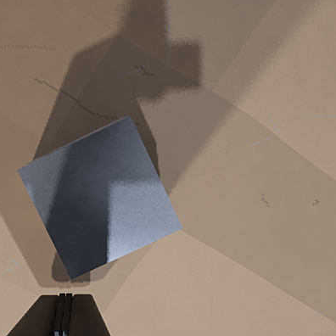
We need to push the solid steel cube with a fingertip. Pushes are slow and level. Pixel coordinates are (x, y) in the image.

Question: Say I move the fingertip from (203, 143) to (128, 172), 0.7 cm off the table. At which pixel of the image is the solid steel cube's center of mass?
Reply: (98, 190)

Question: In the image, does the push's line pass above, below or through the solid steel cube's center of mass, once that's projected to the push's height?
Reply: Through it

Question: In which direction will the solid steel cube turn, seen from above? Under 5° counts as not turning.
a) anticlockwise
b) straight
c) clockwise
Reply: b
